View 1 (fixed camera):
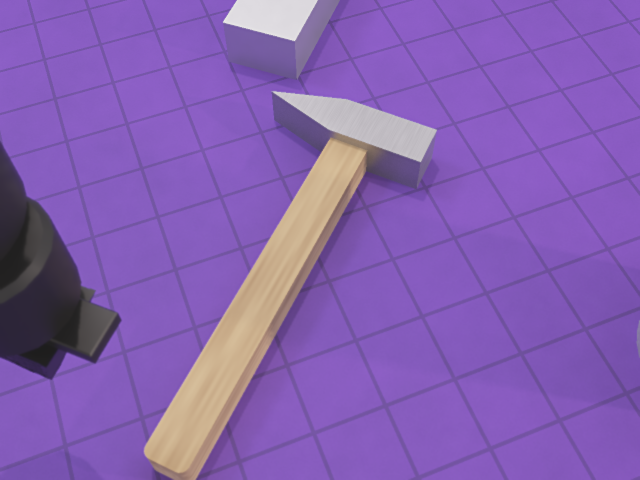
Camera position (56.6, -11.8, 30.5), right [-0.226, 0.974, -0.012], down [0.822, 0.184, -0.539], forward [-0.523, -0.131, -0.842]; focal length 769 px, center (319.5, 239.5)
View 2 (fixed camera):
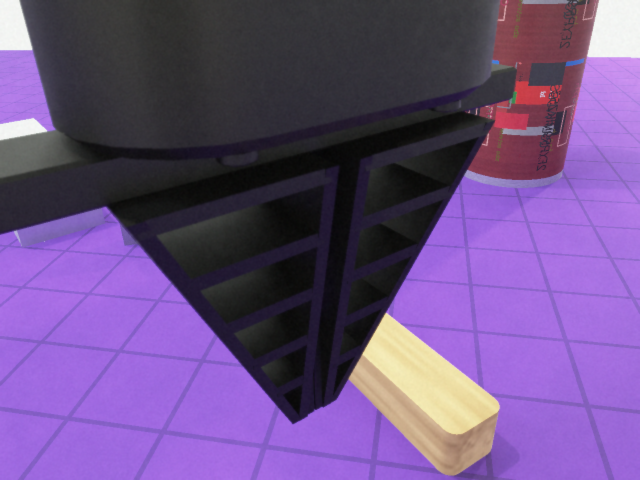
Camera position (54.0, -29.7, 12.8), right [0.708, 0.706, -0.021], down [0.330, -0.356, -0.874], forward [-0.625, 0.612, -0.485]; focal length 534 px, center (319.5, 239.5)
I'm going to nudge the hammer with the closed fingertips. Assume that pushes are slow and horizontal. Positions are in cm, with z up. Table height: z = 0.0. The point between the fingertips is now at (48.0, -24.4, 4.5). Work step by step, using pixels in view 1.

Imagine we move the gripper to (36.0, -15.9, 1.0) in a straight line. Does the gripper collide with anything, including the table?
Path of the gripper's tip: (43, 367) to (340, 203)
Height above the table: 4.5 cm to 1.0 cm
After 12.4 cm, a finger hits the hammer at (298, 222).
Answer: Yes.
